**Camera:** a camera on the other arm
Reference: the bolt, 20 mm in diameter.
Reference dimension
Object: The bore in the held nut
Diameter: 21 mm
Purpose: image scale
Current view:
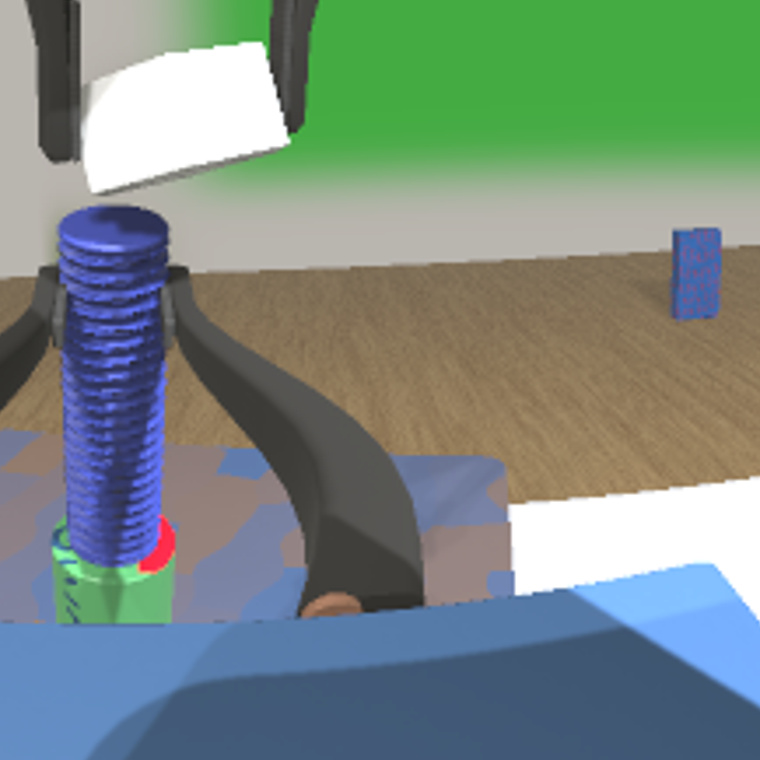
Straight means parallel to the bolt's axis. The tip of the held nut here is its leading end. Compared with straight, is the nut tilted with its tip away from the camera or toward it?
It's tilted with its tip toward the camera.
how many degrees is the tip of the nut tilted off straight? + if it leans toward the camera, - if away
+22°
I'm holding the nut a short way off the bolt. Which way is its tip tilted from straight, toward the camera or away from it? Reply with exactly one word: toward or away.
toward
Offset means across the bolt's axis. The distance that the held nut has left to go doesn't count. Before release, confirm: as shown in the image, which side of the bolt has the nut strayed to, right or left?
Right
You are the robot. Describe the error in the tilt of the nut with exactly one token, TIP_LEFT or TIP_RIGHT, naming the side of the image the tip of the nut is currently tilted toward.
TIP_RIGHT
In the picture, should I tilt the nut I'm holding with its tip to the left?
Yes
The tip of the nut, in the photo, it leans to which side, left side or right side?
right
